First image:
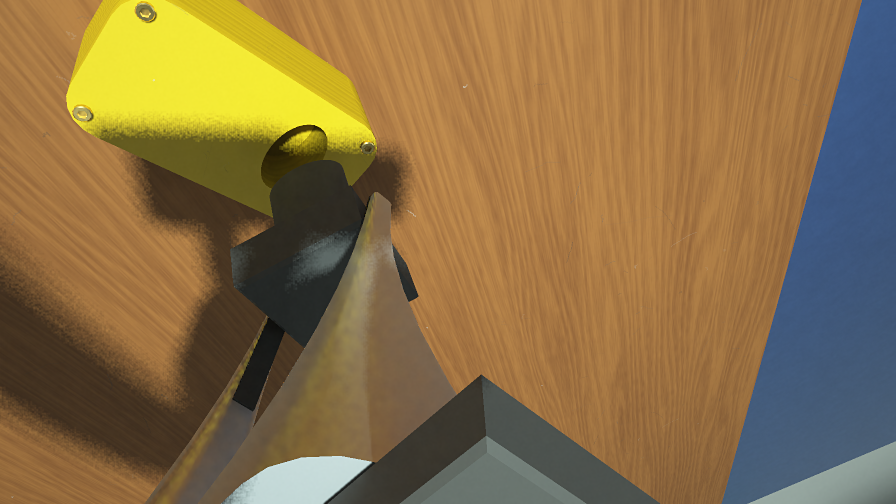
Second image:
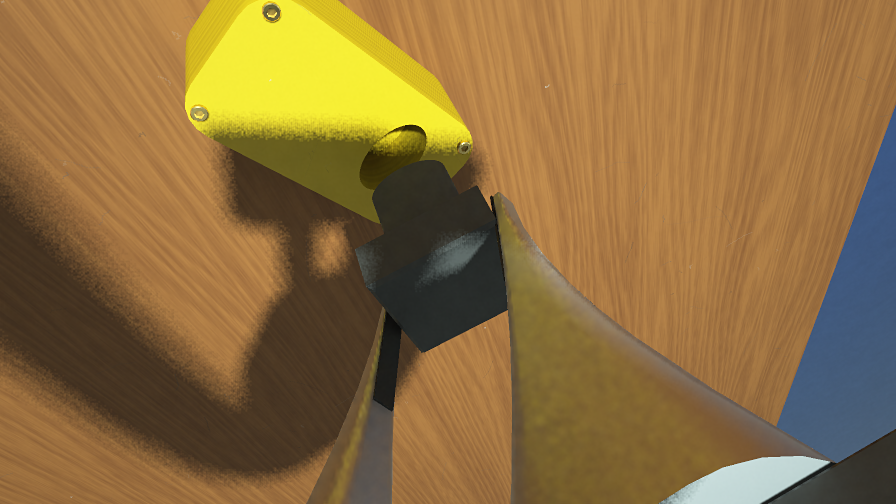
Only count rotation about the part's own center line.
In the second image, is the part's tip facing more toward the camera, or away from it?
away
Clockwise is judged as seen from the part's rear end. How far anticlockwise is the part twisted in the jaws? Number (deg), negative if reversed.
-23.6
